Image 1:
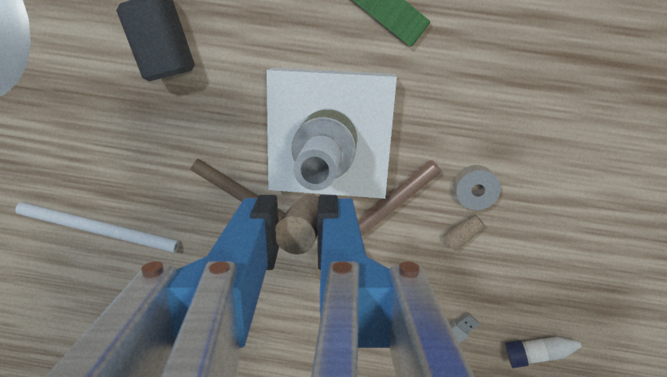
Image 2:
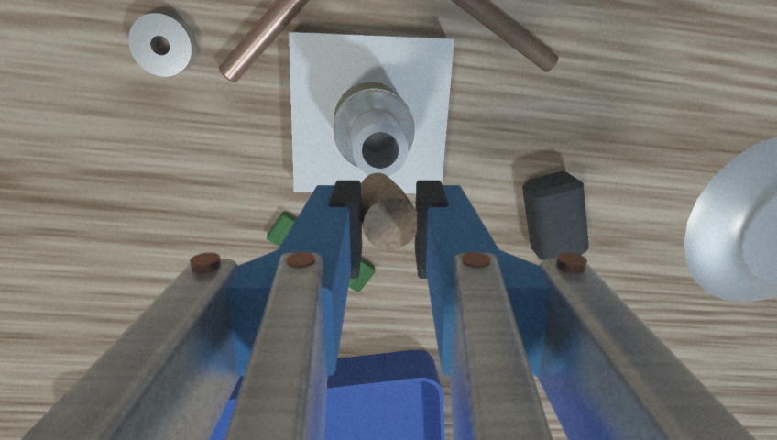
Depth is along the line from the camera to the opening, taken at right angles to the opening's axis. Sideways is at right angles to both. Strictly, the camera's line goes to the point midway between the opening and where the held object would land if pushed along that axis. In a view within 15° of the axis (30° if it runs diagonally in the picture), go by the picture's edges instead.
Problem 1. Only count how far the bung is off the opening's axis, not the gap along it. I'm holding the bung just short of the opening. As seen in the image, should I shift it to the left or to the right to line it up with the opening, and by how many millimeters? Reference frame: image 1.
To the left, 3.8 mm

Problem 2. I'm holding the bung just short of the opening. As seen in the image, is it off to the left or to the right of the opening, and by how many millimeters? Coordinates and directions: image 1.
To the right, 3.8 mm

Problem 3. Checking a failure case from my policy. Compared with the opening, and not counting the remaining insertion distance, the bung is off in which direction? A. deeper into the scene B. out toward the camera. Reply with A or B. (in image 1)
B

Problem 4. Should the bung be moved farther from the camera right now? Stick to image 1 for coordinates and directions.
Yes

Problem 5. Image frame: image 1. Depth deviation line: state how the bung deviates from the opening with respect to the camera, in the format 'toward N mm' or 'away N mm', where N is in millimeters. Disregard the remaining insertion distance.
toward 2.1 mm

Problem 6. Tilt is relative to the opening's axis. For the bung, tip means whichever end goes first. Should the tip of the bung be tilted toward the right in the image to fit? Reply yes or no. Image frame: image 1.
no

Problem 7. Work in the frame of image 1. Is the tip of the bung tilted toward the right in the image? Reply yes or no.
yes
